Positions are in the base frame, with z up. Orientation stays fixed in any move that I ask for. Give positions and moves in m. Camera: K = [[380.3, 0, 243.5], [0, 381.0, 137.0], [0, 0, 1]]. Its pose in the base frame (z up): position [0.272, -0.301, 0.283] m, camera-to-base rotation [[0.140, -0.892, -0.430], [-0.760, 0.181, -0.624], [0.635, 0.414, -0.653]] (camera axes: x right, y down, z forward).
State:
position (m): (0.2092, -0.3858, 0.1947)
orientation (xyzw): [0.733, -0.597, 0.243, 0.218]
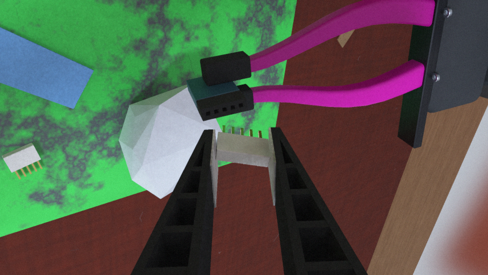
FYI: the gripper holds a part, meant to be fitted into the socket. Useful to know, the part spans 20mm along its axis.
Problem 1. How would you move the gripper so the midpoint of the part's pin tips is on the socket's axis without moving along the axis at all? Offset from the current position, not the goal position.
(0.0021, 0.0032, -0.0013)
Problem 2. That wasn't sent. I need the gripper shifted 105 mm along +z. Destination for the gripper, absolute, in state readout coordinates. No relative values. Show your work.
Now at (0.2092, -0.3858, 0.1947)
Move by (0.0000, 0.0000, 0.1050)
x: 0.2092 + 0.0000 = 0.2092
y: -0.3858 + 0.0000 = -0.3858
z: 0.1947 + 0.1050 = 0.2997
So: (0.2092, -0.3858, 0.2997)
